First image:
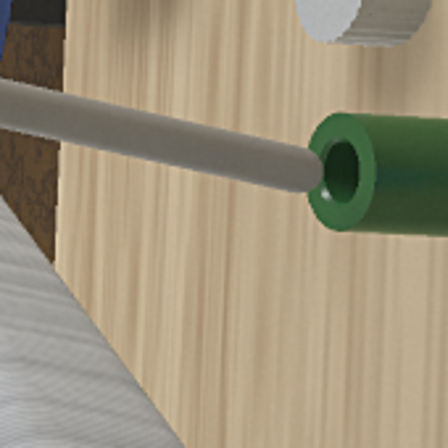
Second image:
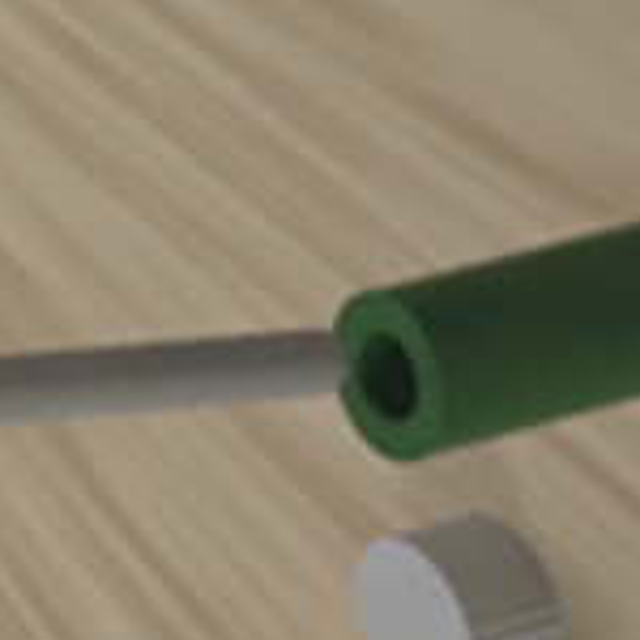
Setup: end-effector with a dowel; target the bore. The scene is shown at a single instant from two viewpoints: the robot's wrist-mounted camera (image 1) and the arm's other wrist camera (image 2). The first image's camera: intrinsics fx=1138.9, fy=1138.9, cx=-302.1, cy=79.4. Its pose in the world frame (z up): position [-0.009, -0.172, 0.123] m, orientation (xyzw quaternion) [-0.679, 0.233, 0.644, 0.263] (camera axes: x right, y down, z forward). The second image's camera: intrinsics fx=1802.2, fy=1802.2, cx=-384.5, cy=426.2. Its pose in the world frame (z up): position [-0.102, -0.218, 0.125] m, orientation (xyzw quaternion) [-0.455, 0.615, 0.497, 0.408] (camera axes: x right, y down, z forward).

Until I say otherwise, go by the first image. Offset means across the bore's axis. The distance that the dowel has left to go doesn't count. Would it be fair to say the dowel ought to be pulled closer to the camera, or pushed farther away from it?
pushed

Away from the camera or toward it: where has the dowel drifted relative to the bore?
Toward it

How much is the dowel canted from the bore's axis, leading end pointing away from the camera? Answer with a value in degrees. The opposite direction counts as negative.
5

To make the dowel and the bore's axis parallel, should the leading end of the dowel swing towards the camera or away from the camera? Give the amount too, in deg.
Towards, 5 deg

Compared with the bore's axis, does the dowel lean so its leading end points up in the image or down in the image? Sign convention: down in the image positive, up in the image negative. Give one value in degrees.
9
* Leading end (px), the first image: (317, 174)
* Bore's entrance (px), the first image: (338, 171)
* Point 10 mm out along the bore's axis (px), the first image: (249, 166)
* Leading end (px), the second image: (344, 360)
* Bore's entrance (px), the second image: (383, 377)
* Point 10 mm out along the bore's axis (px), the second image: (263, 409)
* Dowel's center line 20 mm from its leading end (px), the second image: (78, 383)
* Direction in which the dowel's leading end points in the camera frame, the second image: [0.99, -0.09, 0.09]
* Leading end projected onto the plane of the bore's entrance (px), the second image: (393, 347)
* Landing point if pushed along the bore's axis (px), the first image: (354, 176)
